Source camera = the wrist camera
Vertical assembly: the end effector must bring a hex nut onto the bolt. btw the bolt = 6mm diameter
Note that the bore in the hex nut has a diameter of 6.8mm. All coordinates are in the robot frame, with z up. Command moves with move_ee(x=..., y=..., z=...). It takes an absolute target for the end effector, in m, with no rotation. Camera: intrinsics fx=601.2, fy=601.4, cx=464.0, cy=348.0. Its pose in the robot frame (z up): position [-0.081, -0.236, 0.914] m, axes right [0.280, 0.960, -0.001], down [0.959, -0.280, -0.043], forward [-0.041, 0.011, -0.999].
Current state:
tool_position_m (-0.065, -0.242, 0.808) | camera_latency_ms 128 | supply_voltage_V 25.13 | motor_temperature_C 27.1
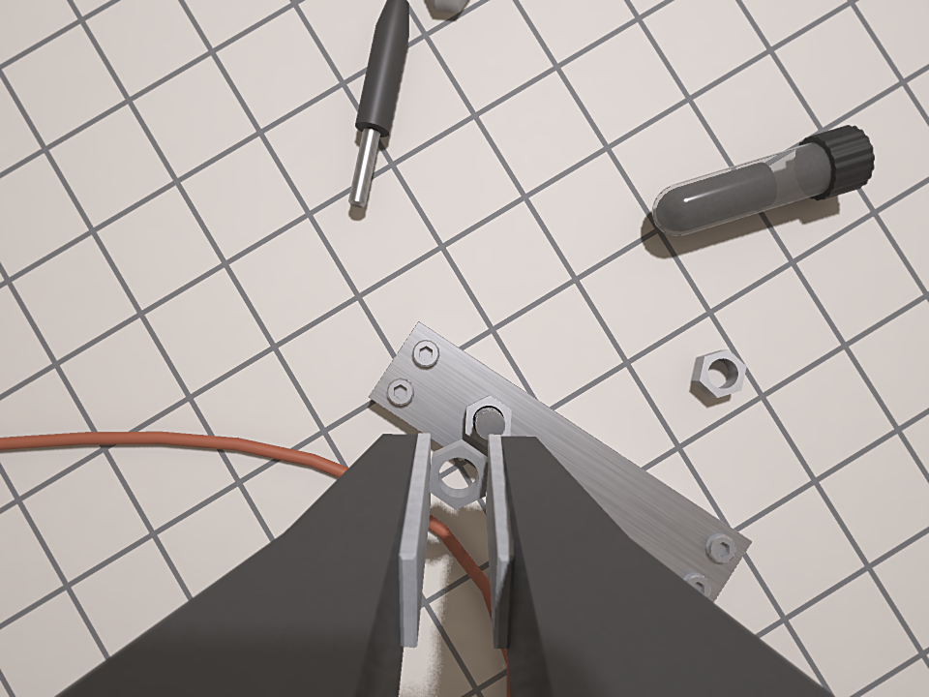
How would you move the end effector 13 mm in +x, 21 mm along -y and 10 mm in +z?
move_ee(x=-0.052, y=-0.263, z=0.818)
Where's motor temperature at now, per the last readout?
27.1 C
